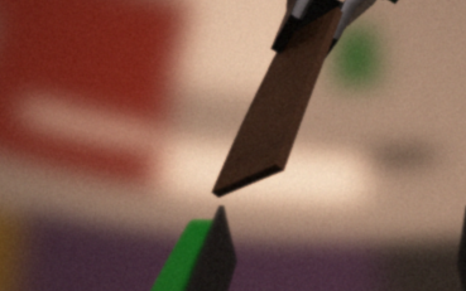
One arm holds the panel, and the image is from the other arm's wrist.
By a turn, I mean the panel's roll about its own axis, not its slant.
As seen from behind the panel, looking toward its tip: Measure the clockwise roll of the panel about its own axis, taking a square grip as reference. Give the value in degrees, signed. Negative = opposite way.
-22.3

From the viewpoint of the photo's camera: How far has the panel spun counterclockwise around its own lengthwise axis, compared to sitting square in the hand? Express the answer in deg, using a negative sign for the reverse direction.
-22.3

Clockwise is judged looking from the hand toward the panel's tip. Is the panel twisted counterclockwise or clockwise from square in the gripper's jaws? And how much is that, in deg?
counterclockwise, 22.3 degrees
